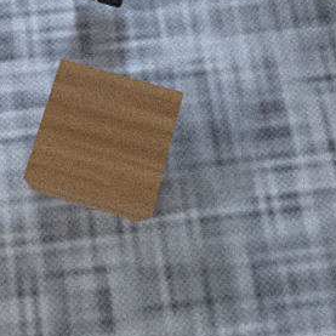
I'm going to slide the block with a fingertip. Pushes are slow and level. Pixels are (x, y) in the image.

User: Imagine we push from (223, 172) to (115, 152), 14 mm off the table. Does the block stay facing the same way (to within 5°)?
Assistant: Yes.
